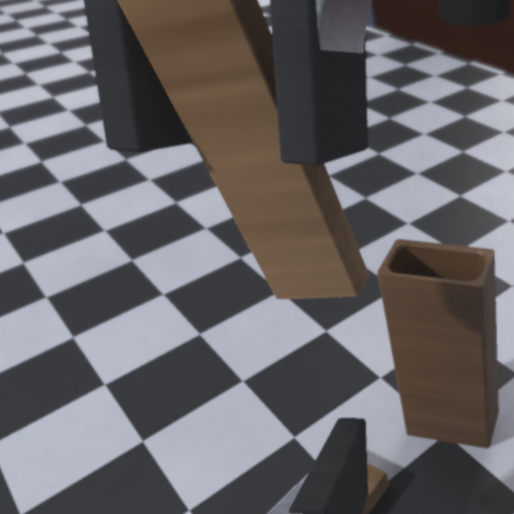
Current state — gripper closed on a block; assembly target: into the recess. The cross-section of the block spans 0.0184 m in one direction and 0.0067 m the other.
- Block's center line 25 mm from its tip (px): (271, 177)
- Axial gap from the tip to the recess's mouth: 15.4 mm
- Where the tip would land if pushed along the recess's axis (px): (337, 342)
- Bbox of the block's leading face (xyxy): [275, 275, 370, 300]
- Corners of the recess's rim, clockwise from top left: (400, 243), (487, 252), (476, 281), (385, 270)
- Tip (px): (323, 287)
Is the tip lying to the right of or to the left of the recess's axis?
Left
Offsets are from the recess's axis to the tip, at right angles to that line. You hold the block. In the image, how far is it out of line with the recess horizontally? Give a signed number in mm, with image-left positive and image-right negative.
+25.7 mm
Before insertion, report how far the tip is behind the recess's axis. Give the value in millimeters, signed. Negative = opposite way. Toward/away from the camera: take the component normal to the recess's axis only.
-22.5
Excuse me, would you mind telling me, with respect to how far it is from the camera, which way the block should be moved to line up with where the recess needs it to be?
Farther from the camera
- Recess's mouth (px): (437, 261)
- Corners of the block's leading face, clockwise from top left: (290, 279), (370, 275), (358, 296), (275, 300)
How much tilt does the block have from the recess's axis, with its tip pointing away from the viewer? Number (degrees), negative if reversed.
-5
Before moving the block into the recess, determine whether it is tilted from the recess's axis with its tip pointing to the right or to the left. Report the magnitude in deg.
9° right
